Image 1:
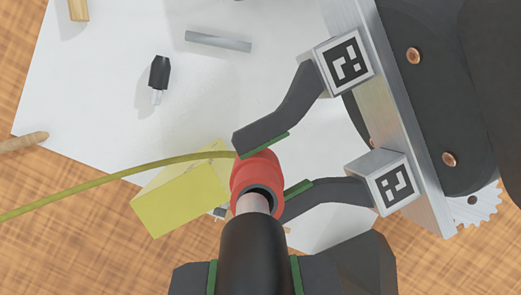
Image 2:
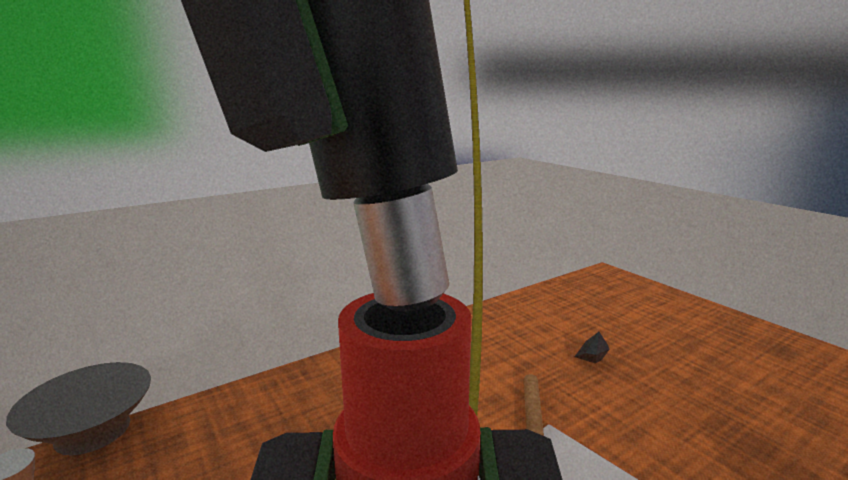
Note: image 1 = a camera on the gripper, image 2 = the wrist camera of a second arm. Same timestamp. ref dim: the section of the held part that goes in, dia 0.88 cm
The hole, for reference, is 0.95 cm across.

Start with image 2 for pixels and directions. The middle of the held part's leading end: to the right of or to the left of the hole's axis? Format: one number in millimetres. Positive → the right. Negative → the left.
1

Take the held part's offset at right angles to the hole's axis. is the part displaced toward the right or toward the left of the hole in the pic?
toward the right

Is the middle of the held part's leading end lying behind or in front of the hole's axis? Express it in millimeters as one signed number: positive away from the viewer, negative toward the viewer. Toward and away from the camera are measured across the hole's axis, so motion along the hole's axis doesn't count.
1

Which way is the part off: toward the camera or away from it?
Away from the camera, 1 mm.

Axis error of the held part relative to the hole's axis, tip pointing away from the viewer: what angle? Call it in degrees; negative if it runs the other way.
-4
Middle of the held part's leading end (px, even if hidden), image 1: [252, 203]
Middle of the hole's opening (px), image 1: [257, 203]
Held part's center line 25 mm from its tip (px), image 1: [254, 276]
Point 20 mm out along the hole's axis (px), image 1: [257, 241]
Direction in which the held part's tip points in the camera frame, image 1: [-0.04, -0.40, 0.91]
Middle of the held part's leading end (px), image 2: [414, 300]
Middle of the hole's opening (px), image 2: [404, 315]
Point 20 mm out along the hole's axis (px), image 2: [401, 139]
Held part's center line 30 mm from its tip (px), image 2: [358, 27]
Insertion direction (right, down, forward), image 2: [0.00, 0.95, 0.31]
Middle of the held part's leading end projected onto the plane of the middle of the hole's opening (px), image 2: [414, 311]
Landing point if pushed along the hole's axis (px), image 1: [252, 201]

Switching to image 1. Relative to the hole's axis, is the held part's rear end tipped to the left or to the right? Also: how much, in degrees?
Right, 1°
